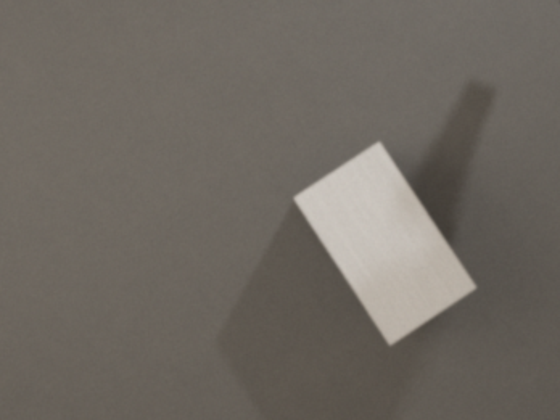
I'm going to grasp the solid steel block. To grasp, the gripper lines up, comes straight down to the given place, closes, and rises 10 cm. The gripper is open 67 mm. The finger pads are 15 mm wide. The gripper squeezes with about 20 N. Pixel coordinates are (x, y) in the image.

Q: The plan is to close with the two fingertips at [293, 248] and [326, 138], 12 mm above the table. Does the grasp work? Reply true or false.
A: false
